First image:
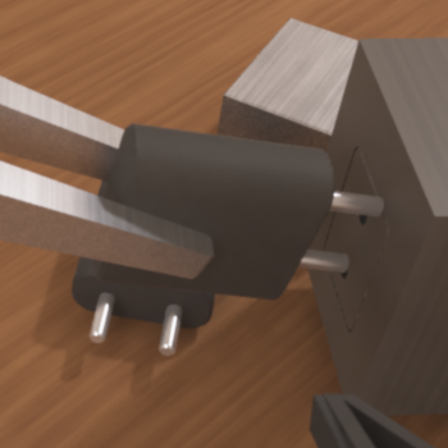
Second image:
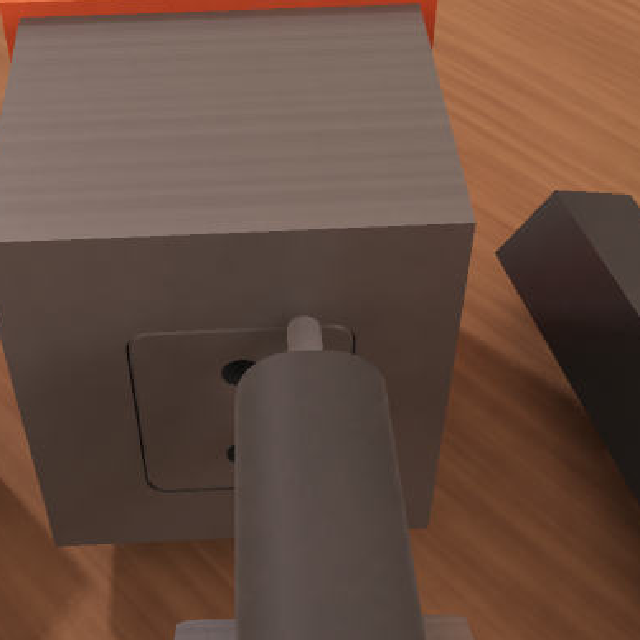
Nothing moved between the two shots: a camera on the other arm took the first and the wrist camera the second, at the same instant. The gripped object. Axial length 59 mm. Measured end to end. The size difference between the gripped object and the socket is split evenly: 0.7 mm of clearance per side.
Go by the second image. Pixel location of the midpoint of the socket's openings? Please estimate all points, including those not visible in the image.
[244, 414]

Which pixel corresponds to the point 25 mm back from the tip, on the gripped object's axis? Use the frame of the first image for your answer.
[259, 223]

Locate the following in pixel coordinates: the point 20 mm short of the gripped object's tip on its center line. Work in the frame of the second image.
[310, 497]

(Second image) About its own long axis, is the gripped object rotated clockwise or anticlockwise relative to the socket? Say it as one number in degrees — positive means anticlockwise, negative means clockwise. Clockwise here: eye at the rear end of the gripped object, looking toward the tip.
-1

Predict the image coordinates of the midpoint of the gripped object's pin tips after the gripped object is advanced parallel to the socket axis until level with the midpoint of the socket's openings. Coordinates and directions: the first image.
[372, 236]

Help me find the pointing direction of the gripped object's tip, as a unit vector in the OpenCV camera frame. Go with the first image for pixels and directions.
[0.98, 0.11, 0.14]

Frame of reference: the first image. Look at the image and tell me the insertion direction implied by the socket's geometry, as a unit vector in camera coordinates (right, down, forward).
[1.00, -0.02, 0.03]

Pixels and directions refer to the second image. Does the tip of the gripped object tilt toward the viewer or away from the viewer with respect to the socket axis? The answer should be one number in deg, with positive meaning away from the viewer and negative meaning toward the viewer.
10

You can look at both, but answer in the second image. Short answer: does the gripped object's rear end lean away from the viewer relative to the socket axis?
No

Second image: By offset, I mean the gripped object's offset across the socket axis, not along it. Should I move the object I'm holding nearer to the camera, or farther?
I should move it farther.

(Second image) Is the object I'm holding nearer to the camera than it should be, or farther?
It's nearer than it should be.

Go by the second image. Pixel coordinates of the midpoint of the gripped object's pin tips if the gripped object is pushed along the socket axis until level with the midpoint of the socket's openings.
[301, 368]

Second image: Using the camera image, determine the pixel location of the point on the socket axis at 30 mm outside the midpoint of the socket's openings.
[251, 619]

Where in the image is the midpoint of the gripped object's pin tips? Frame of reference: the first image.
[363, 236]

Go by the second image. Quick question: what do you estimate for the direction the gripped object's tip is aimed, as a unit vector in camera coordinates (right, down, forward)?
[-0.02, -0.54, 0.84]

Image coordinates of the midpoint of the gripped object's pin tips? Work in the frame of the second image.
[302, 381]

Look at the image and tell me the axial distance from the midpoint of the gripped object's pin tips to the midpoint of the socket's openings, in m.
0.0020

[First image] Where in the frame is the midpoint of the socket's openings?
[353, 240]

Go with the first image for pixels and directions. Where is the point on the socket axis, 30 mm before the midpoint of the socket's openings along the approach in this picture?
[230, 243]

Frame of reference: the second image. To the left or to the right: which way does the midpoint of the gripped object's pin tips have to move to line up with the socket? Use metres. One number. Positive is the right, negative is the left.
-0.0083

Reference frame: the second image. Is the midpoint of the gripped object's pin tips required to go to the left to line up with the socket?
Yes

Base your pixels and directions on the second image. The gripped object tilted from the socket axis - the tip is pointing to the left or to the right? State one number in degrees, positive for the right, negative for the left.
1

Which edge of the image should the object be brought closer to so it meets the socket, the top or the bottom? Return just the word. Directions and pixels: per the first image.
bottom

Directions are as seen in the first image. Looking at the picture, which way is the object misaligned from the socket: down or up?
Up

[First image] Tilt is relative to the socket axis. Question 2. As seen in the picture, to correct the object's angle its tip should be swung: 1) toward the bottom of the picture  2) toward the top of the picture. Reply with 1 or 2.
2

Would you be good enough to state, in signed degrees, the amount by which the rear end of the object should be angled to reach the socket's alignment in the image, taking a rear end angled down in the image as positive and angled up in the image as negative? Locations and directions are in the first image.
+8°
